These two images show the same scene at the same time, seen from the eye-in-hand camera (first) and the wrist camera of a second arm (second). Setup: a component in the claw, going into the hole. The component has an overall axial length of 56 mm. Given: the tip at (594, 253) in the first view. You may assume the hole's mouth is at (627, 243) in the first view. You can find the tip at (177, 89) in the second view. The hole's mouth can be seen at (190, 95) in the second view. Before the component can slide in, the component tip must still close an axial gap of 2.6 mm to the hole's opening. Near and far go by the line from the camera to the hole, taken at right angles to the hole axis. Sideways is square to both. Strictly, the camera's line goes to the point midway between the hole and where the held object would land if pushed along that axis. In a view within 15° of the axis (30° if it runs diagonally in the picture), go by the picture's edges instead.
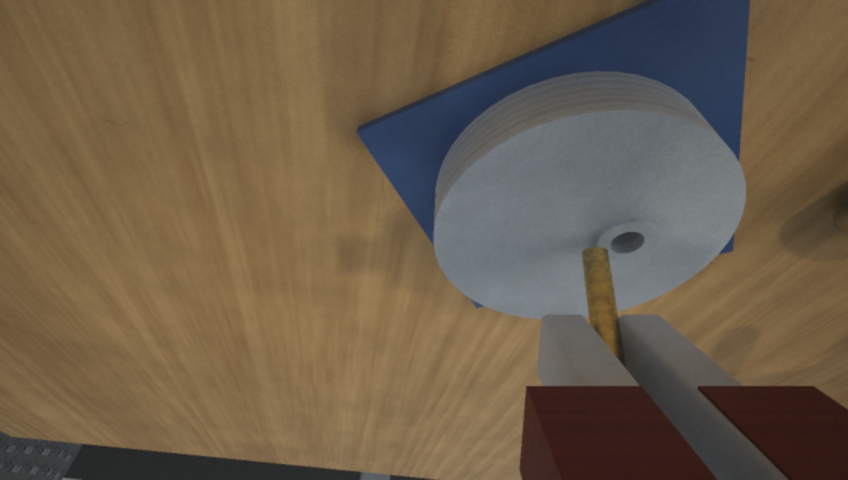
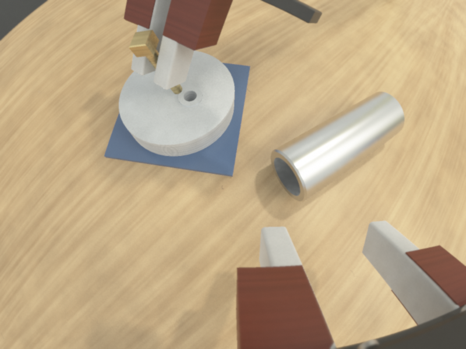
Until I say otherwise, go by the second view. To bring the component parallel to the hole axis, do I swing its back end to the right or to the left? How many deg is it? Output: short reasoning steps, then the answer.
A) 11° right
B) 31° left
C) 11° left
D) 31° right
Tip at (177, 89)
50 mm back along its center line: (145, 45)
If it were straight, that would be at (161, 34)
The difference has a component of 18.5 px to the left
At about 1.93 px/mm, that's 18.5 / 1.93 = 9.6 mm
Its back end leans asin(9.6 / 50) = 11° that way, so its tip points to the right
=> A

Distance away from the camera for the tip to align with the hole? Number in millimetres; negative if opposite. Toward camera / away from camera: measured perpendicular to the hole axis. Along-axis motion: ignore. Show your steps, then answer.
The second view: tip at (177, 89), hole at (190, 95)
The first view: tip at (594, 253), hole at (627, 243)
Let g be the gap along the axis, d the offset away from the second view's camera, and s the offset to the right in the second view
s ≈ -7.2 mm
In the second view it looks 6.2 mm out along the axis: 0.6 g + 0.8 d + 0.03 s = 6.2
In the first view it looks 0.0 mm out along the axis: 0.78 g - 0.59 d - 0.21 s = 0.0
Solving: g = 2.6 mm, d = 6.0 mm
=> -6.0

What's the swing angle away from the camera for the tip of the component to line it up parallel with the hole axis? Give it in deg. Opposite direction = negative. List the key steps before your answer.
Tip at (177, 89)
50 mm back along its center line: (145, 45)
If it were straight, that would be at (161, 34)
The difference has a component of 3.7 px nearer to the camera
At about 1.13 px/mm, that's 3.7 / 1.13 = 3.3 mm
Its back end leans asin(3.3 / 50) = 4° that way, so its tip points further from the camera
=> -4
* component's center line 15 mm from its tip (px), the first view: (601, 301)
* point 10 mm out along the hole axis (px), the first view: (638, 270)
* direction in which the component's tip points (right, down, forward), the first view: [0.12, -0.83, 0.54]
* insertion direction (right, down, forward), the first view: [0.05, -0.72, 0.70]
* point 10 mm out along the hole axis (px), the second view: (188, 87)
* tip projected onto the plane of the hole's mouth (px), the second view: (178, 92)
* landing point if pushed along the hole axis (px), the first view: (592, 246)

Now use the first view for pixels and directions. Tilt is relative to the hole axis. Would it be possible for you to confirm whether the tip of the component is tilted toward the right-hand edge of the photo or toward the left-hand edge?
It is tilted toward the right-hand edge.

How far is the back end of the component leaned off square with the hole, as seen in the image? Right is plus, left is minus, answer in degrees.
-9°
